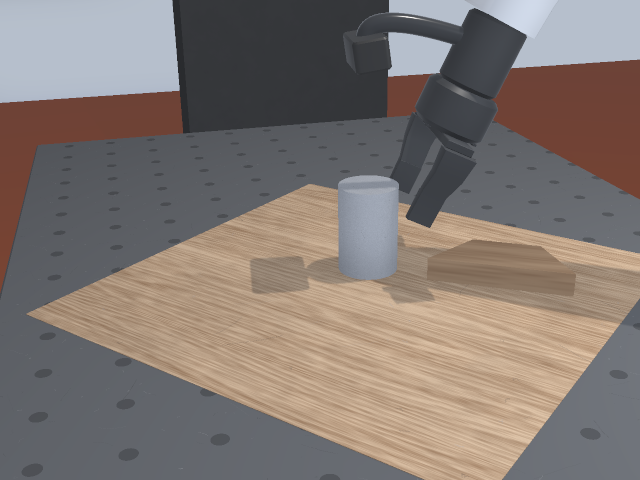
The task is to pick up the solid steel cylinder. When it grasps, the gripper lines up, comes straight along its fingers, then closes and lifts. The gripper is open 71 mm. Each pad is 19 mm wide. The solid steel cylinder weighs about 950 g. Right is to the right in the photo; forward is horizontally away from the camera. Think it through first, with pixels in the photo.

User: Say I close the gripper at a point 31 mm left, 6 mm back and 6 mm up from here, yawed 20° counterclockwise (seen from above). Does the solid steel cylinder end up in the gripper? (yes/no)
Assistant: Open fingertips: (347, 187) and (392, 215)
Their height above the table: 57 mm
Way in: clear.
The fingers overlap it by 19 mm from their tips.
Width at the pads: 46 mm
Once gripped, the pads press on it head-on.
Weight: about 950 g
Center of mass: (368, 226)
The pads can hold that.
Answer: yes
